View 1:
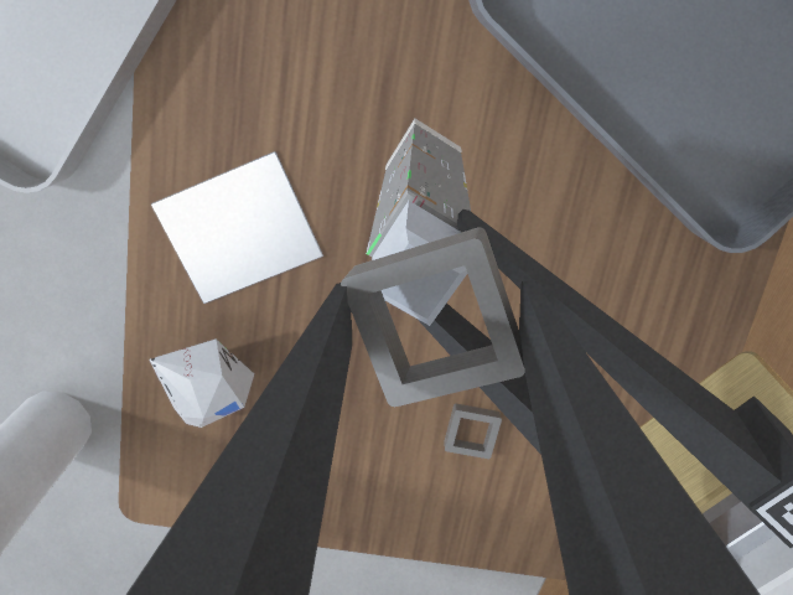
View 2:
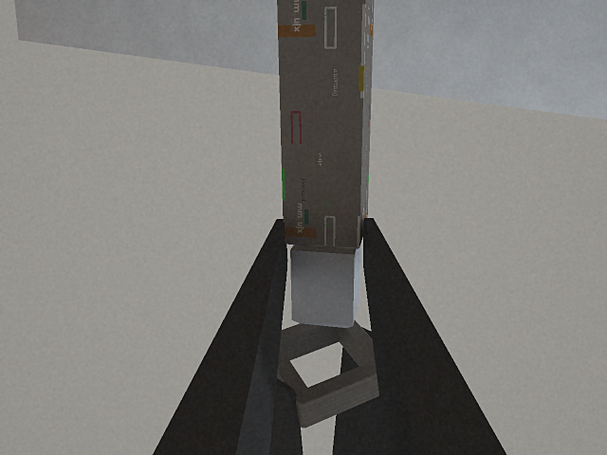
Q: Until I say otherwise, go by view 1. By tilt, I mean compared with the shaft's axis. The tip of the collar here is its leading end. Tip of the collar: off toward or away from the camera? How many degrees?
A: Away, 5°
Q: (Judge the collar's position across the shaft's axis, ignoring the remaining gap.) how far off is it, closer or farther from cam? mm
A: farther, 2.9 mm
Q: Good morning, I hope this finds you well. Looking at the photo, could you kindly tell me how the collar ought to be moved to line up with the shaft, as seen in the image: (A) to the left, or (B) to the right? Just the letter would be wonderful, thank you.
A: A
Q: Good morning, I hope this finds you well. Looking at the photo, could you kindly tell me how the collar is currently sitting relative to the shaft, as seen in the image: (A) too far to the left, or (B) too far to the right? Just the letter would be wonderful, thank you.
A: B
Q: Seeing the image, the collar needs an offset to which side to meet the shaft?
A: The left
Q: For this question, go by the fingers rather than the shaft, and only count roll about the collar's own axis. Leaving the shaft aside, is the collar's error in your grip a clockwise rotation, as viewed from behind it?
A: No
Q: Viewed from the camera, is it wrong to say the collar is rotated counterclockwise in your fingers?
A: No
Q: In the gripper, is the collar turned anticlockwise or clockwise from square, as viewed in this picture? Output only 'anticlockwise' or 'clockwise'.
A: anticlockwise
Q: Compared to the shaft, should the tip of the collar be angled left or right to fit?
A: Left.
